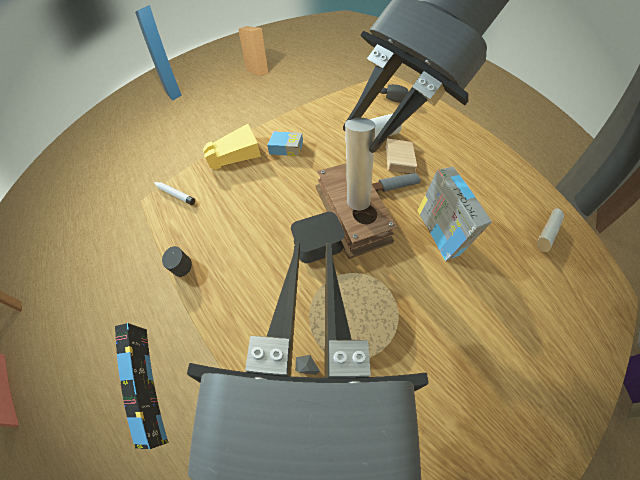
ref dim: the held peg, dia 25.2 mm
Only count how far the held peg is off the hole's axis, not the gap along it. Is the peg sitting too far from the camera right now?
Yes
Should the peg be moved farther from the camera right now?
No
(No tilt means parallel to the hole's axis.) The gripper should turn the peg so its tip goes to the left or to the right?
So the tip goes to the left.
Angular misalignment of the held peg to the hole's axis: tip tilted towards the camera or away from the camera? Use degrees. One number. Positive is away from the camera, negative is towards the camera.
-6
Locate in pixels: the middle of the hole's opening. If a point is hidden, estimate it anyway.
x=364, y=213
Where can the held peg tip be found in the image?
x=358, y=201
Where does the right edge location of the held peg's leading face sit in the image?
x=370, y=203
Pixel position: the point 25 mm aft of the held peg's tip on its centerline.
x=359, y=184
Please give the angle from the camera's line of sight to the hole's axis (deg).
36
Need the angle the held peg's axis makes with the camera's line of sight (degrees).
44
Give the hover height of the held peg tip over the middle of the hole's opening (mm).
3.7
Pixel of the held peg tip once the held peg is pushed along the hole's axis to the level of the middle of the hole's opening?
x=358, y=203
